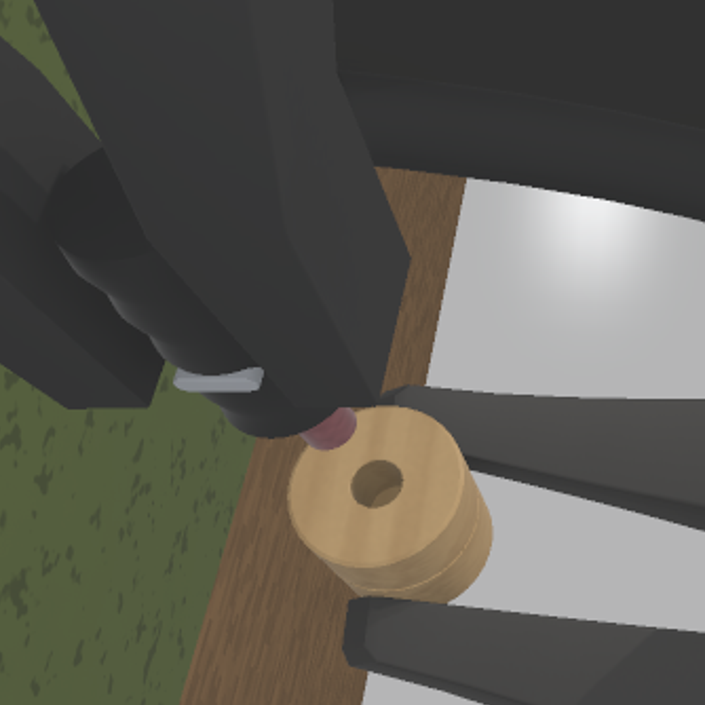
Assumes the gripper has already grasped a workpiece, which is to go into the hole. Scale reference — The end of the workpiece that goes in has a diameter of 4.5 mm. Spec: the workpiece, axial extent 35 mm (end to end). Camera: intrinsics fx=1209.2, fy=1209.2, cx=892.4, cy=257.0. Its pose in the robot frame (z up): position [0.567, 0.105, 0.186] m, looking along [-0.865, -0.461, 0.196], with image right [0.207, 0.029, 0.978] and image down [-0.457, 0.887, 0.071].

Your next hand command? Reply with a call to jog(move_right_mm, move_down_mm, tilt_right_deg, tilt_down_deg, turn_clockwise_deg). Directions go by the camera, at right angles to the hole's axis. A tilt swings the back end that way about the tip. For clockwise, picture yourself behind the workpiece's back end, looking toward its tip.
jog(-1.0, -1.6, 7, 5, 0)

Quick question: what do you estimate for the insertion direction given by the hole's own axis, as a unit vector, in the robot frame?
[-1.00, 0.00, 0.05]

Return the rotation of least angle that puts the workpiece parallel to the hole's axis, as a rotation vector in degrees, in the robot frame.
[0, -7, 5]

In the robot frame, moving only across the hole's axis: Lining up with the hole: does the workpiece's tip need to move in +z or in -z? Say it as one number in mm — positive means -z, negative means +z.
+1

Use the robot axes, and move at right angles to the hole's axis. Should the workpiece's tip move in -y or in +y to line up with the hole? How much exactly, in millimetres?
-y, 2 mm

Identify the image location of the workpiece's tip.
(331, 427)

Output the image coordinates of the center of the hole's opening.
(376, 483)

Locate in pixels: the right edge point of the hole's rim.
(402, 484)

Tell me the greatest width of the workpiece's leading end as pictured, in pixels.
56 px

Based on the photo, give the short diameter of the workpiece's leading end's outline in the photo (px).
43 px

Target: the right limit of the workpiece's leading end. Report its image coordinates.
(357, 427)

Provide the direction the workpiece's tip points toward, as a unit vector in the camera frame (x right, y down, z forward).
[-0.03, 0.54, 0.84]

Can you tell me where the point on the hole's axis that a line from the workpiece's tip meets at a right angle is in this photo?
(323, 410)
